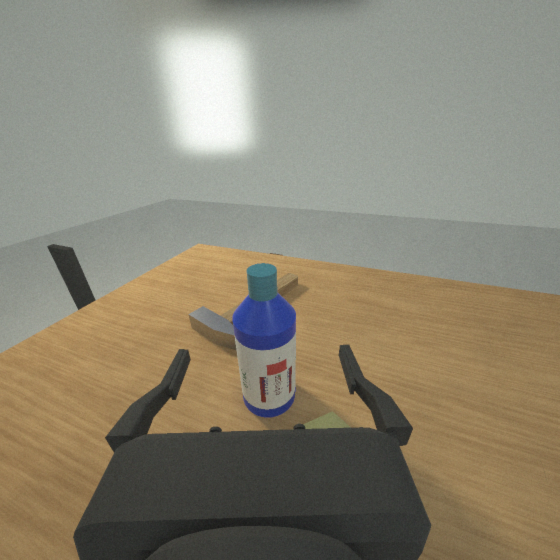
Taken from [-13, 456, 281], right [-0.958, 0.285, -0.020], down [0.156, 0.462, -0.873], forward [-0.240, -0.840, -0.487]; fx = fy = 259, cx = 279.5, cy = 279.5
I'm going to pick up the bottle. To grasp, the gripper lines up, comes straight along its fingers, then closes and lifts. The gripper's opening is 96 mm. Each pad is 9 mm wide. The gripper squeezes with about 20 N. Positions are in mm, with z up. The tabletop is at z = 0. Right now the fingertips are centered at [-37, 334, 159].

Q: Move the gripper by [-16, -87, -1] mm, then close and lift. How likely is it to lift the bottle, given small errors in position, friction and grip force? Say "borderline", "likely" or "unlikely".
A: borderline

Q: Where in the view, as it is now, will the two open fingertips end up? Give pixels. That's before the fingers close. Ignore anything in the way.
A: [207, 286] and [309, 283]
